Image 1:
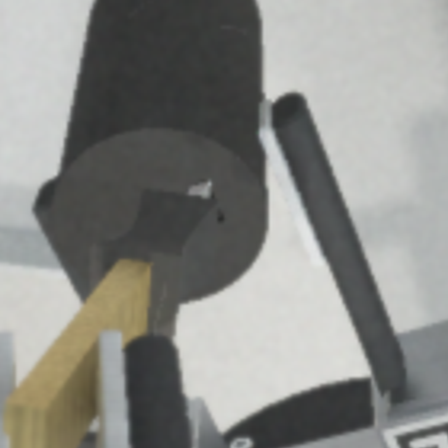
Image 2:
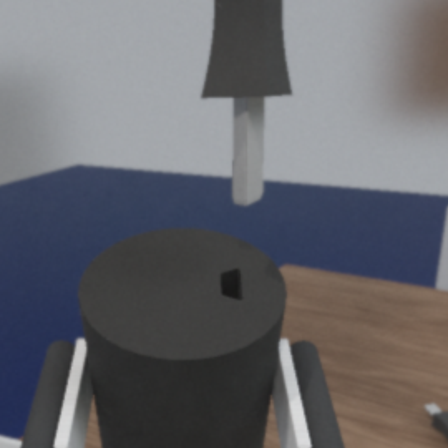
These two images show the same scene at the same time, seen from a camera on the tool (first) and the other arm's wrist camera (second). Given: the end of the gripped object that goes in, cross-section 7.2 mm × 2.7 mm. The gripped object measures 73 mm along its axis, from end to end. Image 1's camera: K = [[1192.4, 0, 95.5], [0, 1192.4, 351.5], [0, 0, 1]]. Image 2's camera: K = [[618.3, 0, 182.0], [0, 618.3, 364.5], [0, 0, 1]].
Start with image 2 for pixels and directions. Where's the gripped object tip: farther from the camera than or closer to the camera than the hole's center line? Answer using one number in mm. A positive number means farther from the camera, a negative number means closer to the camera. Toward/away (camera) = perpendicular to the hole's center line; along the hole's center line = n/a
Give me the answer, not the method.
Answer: +6.8
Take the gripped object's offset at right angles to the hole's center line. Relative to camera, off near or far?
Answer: Far
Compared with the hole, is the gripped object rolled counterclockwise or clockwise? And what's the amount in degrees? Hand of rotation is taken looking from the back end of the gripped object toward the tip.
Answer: Clockwise, 25.4°
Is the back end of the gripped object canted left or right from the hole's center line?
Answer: Left
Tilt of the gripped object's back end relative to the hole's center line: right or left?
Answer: Left
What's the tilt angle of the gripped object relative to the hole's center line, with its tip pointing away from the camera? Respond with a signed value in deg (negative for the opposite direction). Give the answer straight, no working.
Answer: -21.4
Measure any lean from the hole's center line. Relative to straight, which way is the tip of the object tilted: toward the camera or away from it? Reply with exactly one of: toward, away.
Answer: toward
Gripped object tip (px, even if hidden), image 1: (199, 205)
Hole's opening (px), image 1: (205, 204)
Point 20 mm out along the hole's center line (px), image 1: (202, 293)
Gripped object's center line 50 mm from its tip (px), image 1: (99, 346)
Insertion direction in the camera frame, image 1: [0.09, -0.67, 0.74]
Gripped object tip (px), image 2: (246, 201)
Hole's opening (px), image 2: (231, 283)
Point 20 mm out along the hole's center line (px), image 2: (239, 160)
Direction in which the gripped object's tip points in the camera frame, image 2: [0.03, 0.91, 0.41]
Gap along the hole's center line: 10.1 mm
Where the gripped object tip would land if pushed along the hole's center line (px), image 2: (241, 257)
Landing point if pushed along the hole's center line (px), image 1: (201, 162)
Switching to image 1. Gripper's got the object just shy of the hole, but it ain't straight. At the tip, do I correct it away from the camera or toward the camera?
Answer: Toward
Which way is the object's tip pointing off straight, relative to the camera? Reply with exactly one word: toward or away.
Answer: away
